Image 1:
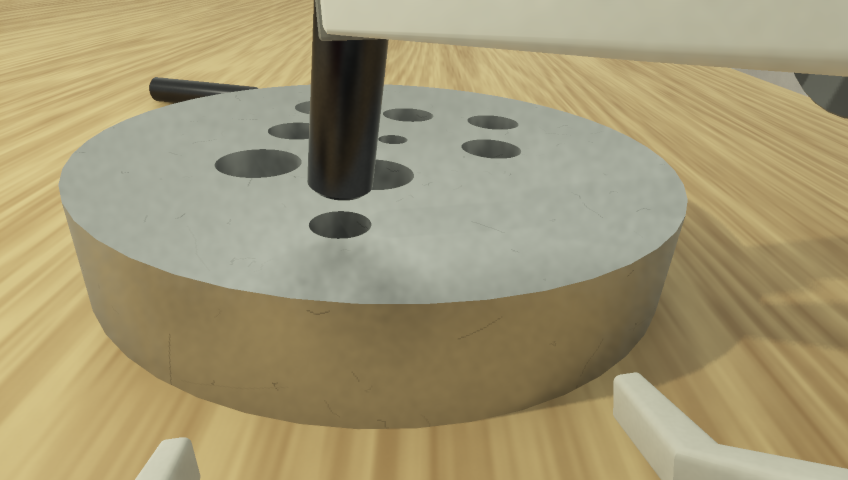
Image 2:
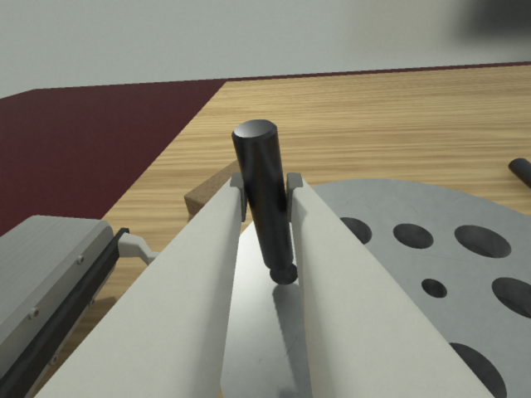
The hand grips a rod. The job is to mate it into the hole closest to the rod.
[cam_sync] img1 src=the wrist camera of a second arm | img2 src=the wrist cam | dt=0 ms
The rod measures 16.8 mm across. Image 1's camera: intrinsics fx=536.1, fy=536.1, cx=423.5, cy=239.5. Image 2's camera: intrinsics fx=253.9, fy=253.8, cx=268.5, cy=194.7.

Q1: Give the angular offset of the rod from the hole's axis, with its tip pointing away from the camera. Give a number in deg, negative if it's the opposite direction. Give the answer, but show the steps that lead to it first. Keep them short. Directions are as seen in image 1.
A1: If it were straight, the rod would be seen about 68° from end-on
It's seen about 63° from end-on
Its top leans 68 - 63 = 5° closer to the camera, so its tip points farther from the camera
Answer: +5

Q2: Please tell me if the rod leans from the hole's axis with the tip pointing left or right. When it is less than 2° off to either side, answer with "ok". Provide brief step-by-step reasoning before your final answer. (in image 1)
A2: Tip at [340, 187]
30 mm back along its center line: [348, 71]
If it were straight, that would be at [337, 68]
The difference has a component of 10.7 px right
At about 4.35 px/mm, that's 10.7 / 4.35 = 2.5 mm
Its top leans asin(2.5 / 30) = 5° that way, so its tip points left
Answer: left

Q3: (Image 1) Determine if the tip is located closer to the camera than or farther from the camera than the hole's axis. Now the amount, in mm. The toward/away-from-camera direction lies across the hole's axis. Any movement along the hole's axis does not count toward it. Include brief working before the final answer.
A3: Image 1: tip at [340, 187], hole at [340, 224]
Image 2: tip at [278, 259], hole at [284, 272]
Let g be the gap along the axis, d the offset away from image 1's camera, and s the offset to the right in image 1
s ≈ 0.1 mm
In image 1 it looks 9.6 mm out along the axis: 0.9 g + 0.44 d = 9.6
In image 2 it looks -2.7 mm across the axis (right is positive): 0.99 d + 0.12 s = -2.7
Solving: g = 12.0 mm, d = -2.7 mm
Answer: 2.7 mm closer
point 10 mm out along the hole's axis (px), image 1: [339, 190]
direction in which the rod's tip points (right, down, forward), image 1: [-0.15, 0.84, 0.53]
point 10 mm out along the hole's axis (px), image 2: [283, 260]
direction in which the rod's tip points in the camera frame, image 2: [0.14, 0.76, 0.64]
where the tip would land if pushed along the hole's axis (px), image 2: [279, 273]
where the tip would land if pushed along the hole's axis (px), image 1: [340, 228]

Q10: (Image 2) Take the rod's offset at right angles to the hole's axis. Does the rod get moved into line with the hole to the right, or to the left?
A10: right

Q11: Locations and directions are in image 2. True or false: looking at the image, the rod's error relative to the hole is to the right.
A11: False
